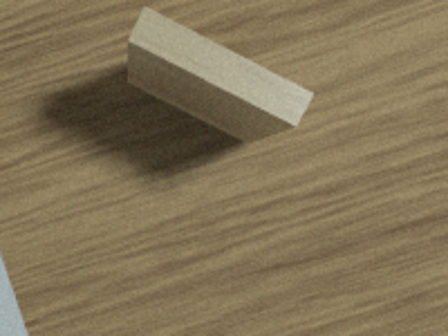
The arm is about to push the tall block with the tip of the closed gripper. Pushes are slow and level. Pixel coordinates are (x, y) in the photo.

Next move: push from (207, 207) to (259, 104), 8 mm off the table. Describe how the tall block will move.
It slides, and turns counterclockwise by about 25° (seen from above).

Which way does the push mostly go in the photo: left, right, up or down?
up
